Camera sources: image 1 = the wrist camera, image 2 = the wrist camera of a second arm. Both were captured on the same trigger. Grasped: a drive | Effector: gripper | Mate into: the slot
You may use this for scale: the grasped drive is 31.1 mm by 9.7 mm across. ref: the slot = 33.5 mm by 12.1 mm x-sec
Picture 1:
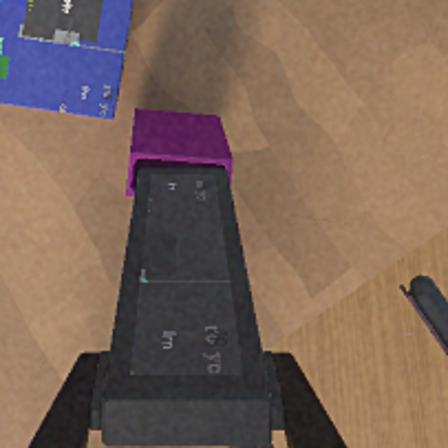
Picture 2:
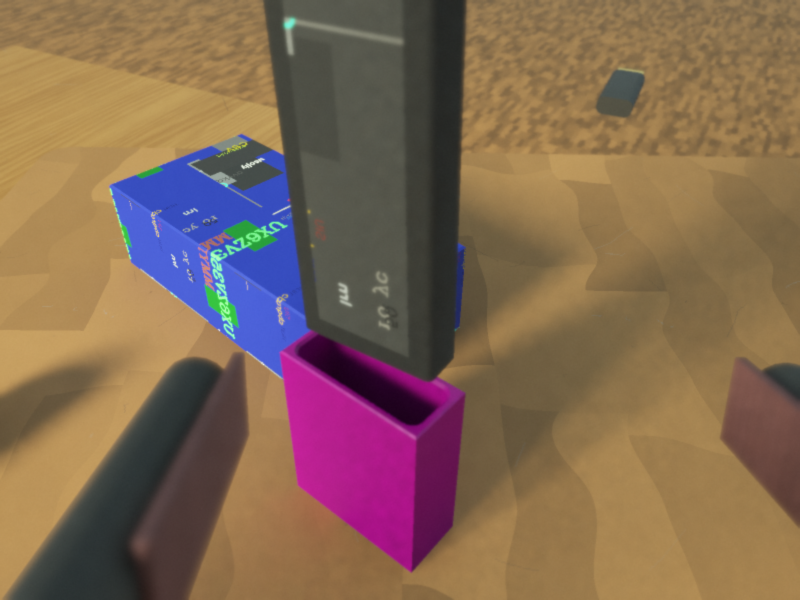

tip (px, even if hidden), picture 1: (183, 181)
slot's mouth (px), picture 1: (179, 178)
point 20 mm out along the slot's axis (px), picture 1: (182, 206)
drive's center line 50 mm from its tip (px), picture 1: (184, 269)
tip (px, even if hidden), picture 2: (378, 343)
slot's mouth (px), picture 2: (369, 370)
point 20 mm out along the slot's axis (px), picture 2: (367, 294)
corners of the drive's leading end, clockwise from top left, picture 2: (308, 328), (333, 307), (451, 358), (429, 383)
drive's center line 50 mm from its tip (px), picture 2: (365, 104)
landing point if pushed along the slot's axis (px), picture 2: (378, 366)
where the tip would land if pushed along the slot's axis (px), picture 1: (182, 173)

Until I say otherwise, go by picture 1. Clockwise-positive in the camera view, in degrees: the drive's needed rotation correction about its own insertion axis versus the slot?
6°

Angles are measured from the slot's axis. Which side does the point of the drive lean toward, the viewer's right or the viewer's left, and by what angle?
The viewer's right, 2°

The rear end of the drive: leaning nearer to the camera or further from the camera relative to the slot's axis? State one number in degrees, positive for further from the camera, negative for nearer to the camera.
0

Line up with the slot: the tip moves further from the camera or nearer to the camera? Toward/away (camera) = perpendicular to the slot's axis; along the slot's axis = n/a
further

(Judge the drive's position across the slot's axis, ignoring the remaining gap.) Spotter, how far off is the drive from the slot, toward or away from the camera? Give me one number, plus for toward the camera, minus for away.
+1.8 mm

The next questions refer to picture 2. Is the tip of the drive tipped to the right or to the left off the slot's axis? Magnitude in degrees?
right, 2°

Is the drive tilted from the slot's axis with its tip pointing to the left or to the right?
right
